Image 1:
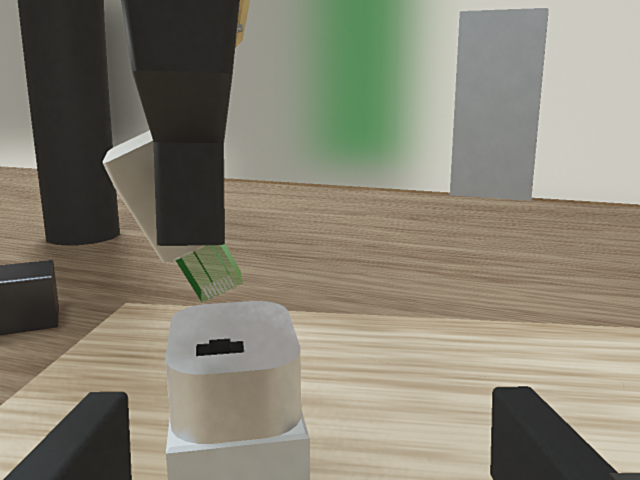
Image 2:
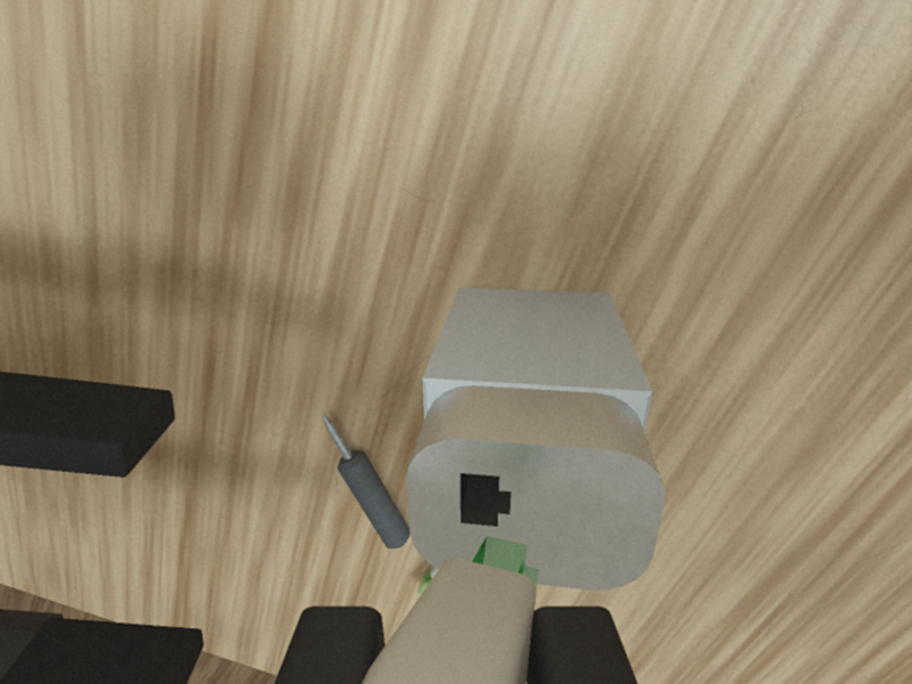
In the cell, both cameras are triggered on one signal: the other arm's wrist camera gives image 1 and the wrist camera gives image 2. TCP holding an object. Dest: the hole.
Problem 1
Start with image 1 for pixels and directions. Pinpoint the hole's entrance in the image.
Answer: [220, 348]

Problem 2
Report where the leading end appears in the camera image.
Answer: [222, 287]

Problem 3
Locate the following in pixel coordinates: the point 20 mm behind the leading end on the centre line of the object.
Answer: [184, 224]

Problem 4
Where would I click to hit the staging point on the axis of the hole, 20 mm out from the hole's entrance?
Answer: [216, 274]

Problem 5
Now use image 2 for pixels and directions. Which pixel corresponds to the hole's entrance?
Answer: [479, 500]

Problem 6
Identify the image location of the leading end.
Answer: [502, 575]

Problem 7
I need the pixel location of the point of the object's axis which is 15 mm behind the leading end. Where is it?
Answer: [482, 627]

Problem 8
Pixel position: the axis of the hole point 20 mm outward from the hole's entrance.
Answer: [467, 595]

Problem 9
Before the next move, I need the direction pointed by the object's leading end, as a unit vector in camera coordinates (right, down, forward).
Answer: [0.27, 0.01, 0.96]

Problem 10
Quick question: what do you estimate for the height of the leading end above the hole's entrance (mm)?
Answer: 15

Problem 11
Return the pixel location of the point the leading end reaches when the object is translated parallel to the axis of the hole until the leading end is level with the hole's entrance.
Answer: [506, 508]

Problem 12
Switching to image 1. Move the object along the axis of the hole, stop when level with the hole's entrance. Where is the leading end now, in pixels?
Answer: [224, 339]

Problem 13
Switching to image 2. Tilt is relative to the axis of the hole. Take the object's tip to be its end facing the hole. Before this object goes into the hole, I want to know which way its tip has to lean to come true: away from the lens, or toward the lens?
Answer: Toward the lens

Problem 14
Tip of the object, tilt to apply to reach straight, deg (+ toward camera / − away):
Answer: 25°

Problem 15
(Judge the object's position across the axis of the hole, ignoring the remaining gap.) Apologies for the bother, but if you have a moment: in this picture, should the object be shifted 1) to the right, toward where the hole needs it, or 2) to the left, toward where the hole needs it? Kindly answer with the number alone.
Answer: 2

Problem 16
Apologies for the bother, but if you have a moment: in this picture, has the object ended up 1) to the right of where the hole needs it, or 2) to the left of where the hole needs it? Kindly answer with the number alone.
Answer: 1

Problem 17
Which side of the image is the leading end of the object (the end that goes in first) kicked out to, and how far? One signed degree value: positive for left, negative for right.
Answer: -10°

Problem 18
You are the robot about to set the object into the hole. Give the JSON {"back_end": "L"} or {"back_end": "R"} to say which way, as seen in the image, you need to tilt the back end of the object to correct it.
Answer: {"back_end": "R"}

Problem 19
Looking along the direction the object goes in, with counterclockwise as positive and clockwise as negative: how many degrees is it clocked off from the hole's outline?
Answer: -2°

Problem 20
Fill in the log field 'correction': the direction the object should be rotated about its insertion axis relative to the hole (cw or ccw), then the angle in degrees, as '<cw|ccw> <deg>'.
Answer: ccw 2

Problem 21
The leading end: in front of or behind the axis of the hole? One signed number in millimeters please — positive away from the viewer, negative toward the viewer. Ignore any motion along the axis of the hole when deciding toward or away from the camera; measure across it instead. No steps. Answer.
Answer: 1

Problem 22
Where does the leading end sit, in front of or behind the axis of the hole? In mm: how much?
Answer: 1 mm behind

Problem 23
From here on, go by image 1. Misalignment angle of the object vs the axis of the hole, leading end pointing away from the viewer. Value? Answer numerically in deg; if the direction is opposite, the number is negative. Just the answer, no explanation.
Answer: 9

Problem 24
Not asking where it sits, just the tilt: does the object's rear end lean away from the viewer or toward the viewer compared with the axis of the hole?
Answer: toward

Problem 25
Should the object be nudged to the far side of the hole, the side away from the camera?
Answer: No

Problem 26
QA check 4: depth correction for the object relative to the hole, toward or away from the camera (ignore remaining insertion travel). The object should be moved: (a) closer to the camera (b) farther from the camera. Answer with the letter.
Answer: a
